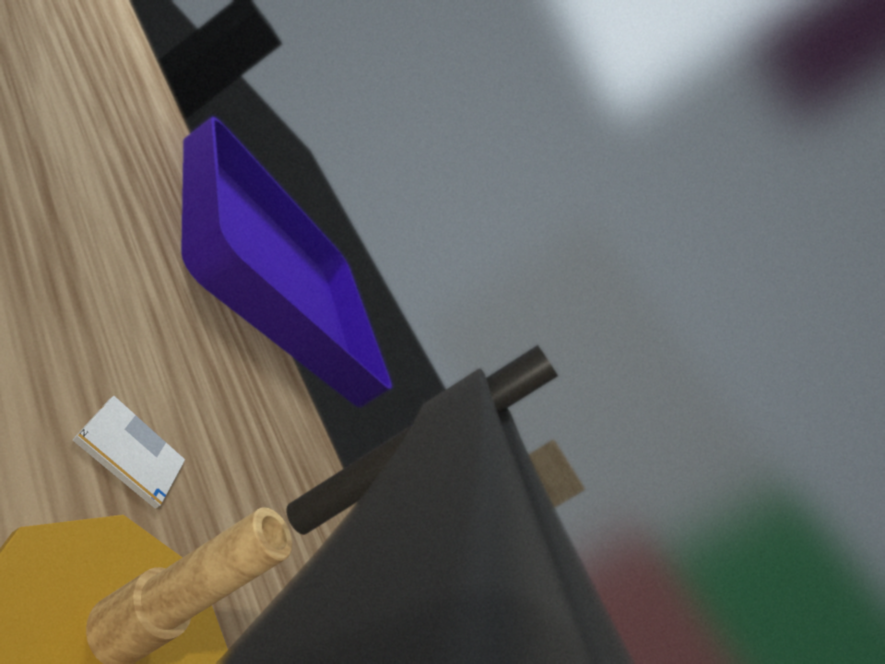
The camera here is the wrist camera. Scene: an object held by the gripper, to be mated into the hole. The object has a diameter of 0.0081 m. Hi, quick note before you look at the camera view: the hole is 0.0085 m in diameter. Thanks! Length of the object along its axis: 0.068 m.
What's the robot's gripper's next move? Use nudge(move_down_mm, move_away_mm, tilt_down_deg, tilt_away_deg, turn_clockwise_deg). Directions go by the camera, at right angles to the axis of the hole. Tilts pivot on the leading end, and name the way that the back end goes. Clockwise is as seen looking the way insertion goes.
nudge(-0.2, 0.0, 0, 0, 0)
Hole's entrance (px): (274, 532)
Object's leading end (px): (298, 518)
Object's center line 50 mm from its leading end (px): (479, 403)
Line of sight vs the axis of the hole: 58.5°
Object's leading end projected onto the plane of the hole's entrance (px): (274, 533)
